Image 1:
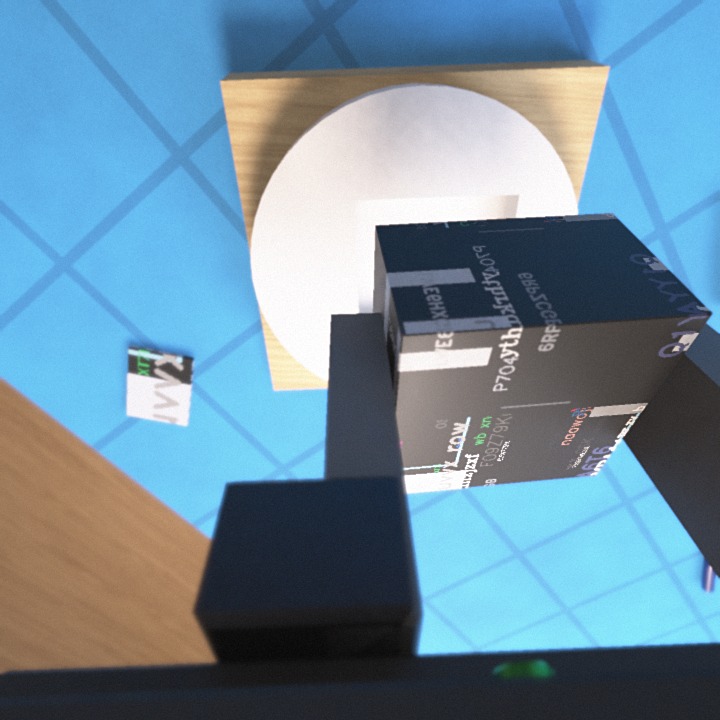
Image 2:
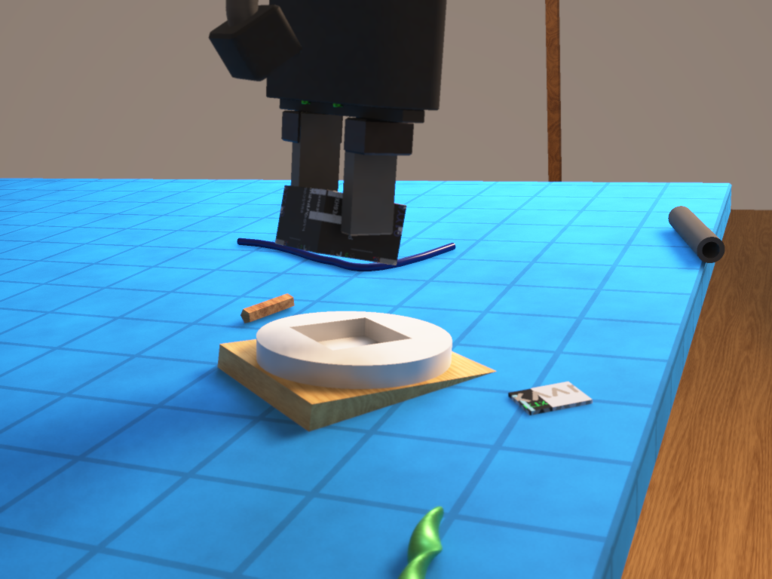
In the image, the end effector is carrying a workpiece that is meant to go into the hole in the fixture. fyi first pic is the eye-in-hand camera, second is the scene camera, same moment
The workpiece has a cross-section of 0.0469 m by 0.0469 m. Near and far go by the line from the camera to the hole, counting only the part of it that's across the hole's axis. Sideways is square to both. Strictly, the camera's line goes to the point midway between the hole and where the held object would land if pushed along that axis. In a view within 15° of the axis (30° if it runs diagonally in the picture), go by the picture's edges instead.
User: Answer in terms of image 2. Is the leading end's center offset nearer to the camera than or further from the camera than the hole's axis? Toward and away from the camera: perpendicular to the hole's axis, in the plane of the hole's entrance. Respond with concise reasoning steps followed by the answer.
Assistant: Image 2: leading end at [334, 254], hole at [350, 332]
Image 1: leading end at [473, 312], hole at [432, 274]
Let g be the gap along the axis, d the offset away from image 2's camera, and s the offset to the right in image 2
s ≈ -9.0 mm
In image 2 it looks 40.4 mm out along the axis: 0.96 g + 0.27 d = 40.4
In image 1 it looks 11.6 mm out along the axis: 0.43 g + 0.72 d + 0.54 s = 11.6
Solving: g = 42.9 mm, d = -2.7 mm
=> nearer

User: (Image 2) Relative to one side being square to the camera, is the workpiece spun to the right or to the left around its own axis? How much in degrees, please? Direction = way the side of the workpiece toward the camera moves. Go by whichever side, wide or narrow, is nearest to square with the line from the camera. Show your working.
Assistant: Across its leading end, its midline runs from [294, 248] to [372, 260]
Square to the camera, that would run from [289, 246] to [379, 262]
So it's rolled about 30° to the right
=> 30° right

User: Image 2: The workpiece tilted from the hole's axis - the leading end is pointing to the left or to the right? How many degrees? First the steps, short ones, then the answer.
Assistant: Leading end at [334, 254]
20 mm back along its center line: [341, 216]
If it were straight, that would be at [335, 216]
The difference has a component of 5.6 px to the right
At about 1.94 px/mm, that's 5.6 / 1.94 = 2.9 mm
Its tail end leans asin(2.9 / 20) = 8° that way, so its leading end points to the left
=> 8° left

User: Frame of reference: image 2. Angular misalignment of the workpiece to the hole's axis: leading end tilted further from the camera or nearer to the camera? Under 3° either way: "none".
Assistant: nearer
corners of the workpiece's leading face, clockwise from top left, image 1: [374, 224], [612, 212], [542, 373], [370, 386]
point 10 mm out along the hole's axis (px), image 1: [437, 288]
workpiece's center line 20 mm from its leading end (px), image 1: [501, 376]
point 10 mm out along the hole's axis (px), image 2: [350, 314]
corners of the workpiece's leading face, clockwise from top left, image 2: [274, 243], [350, 255], [396, 265], [316, 253]
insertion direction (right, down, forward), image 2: [-0.03, 0.97, 0.22]
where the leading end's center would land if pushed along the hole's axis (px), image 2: [333, 333]
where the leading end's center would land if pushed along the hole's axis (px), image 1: [440, 246]
